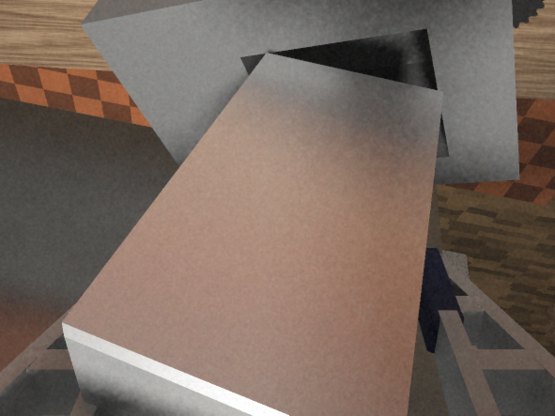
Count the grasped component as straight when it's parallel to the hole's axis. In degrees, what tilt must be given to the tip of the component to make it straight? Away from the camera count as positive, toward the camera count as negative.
-11°
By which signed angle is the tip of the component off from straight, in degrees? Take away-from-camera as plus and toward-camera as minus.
+11°
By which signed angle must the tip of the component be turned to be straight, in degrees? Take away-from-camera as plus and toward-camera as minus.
-11°
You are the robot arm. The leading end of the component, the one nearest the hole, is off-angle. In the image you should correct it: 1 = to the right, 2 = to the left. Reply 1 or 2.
2
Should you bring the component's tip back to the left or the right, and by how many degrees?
The left, 10°
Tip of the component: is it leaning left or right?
Right.
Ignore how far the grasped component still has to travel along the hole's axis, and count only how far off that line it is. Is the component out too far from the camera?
Yes
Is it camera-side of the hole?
No.
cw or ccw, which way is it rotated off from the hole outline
cw
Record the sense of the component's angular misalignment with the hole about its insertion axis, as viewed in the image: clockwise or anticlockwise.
clockwise
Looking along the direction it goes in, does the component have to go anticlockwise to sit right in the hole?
Yes
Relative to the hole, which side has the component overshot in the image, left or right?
Left
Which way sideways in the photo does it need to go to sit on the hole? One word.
right
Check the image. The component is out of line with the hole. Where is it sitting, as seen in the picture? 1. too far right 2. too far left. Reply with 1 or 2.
2
